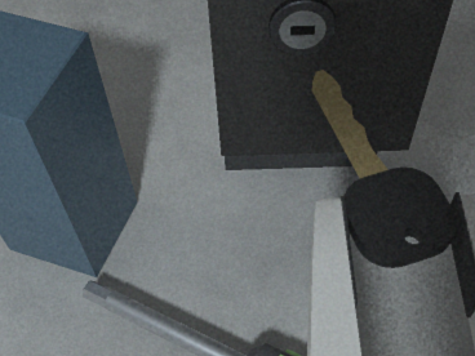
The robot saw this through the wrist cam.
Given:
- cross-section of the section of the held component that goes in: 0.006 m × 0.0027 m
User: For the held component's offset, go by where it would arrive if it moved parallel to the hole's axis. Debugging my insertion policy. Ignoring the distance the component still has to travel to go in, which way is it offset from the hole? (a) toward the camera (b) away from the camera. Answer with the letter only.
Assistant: a

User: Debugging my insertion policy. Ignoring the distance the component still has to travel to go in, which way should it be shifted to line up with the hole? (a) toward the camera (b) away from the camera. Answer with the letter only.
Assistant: b

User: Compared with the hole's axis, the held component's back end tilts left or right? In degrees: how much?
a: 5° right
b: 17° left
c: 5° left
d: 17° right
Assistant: d

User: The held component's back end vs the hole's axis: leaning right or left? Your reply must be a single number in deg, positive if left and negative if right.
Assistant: -17

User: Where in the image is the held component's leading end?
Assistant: (319, 74)

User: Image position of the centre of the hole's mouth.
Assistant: (302, 30)

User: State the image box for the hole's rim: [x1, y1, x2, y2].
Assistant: [290, 25, 315, 35]

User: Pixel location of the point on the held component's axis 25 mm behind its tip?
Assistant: (361, 149)

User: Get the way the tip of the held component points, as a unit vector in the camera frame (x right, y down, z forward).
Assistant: [-0.34, -0.82, 0.46]

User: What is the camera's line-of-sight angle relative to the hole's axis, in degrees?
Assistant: 40

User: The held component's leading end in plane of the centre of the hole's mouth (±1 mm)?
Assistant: no

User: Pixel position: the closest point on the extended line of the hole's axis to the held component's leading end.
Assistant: (307, 78)

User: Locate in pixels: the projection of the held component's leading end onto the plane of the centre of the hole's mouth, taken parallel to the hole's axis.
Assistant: (313, 26)
